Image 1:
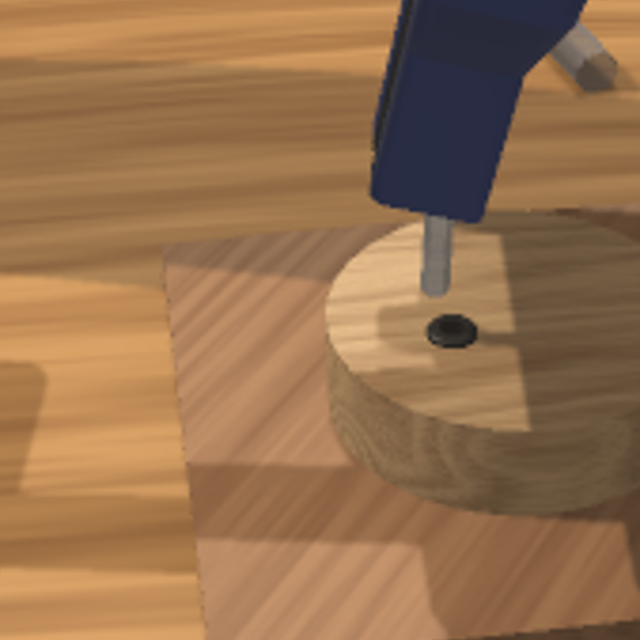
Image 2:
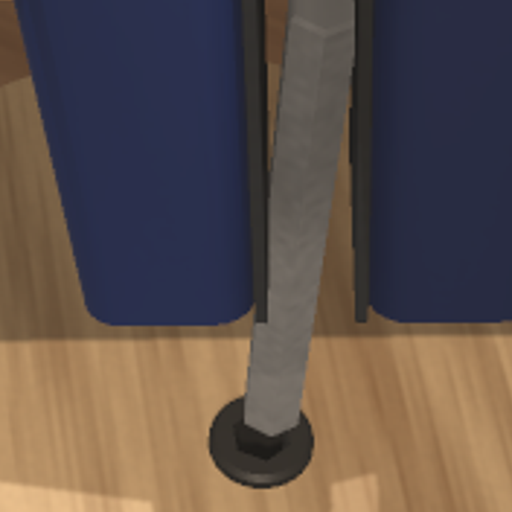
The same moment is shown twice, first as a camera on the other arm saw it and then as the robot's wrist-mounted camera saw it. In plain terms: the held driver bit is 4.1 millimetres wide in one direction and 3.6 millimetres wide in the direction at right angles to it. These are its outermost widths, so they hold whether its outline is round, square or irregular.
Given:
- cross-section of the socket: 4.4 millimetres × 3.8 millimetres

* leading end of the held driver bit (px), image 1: (434, 290)
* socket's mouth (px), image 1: (452, 327)
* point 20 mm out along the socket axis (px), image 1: (454, 211)
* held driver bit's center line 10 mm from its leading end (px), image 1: (438, 233)
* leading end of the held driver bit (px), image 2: (270, 413)
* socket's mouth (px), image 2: (261, 434)
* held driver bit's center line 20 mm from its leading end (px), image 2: (296, 217)
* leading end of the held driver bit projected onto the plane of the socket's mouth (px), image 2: (266, 465)
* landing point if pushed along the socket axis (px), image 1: (434, 328)
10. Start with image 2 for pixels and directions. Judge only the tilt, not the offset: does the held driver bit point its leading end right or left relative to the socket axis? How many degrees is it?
left, 1.4 degrees
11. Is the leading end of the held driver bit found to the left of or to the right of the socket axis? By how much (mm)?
right, 0.5 mm
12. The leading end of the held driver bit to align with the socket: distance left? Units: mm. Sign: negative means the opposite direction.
0.5
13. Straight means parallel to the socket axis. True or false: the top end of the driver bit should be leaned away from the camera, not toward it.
False
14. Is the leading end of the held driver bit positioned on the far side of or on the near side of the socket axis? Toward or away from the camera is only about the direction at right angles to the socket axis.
near side
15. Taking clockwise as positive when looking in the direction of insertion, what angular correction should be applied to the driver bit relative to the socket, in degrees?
-9.7°
